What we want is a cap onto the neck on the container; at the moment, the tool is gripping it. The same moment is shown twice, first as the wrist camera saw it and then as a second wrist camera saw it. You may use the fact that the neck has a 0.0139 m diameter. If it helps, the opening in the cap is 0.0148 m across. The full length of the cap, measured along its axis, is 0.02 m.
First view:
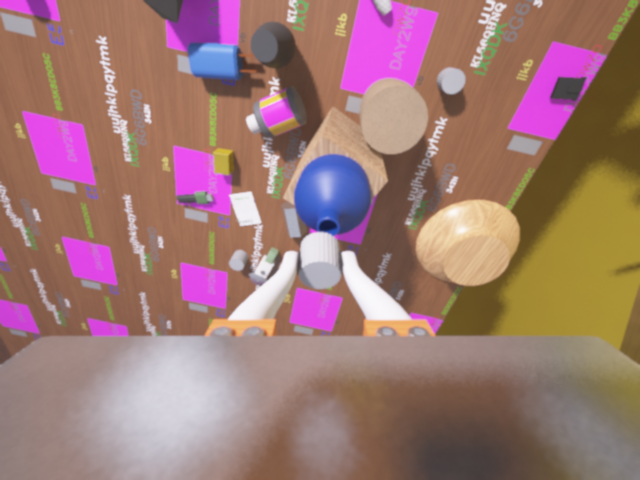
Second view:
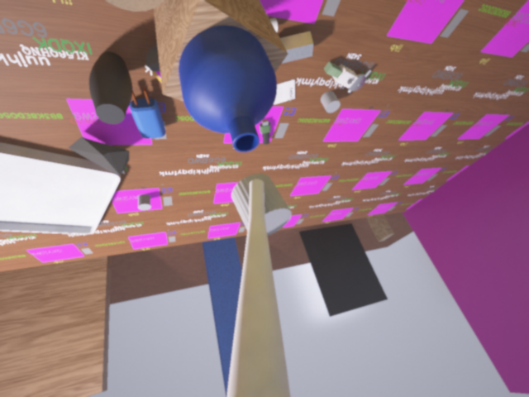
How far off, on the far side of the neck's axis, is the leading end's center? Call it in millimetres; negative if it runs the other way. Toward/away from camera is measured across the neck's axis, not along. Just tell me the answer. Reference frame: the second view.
1.8
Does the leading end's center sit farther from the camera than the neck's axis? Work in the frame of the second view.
Yes
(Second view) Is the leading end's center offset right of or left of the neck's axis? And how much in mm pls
Left, 3.9 mm
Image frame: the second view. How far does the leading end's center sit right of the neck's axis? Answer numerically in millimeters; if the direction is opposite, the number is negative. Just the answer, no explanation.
-3.9
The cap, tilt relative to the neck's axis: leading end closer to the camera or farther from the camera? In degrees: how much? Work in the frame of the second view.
Farther, 4 degrees
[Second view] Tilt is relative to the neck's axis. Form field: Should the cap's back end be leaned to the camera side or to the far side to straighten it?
The back end should be leaned 4° to the far side.
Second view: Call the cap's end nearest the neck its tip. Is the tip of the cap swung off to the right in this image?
No.
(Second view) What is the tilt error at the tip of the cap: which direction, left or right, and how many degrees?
Left, 10°
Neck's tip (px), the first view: (328, 228)
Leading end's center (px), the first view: (320, 246)
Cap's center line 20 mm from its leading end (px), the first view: (320, 275)
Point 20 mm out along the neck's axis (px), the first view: (325, 246)
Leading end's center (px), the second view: (251, 188)
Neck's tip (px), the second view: (246, 143)
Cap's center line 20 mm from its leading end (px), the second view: (270, 223)
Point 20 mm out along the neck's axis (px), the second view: (256, 174)
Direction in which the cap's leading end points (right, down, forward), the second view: [-0.42, -0.74, 0.52]
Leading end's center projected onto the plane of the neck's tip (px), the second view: (239, 147)
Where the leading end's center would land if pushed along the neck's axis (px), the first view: (324, 222)
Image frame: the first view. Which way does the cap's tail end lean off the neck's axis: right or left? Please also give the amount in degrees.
Right, 6 degrees
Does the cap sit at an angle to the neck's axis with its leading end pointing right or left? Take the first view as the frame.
Left
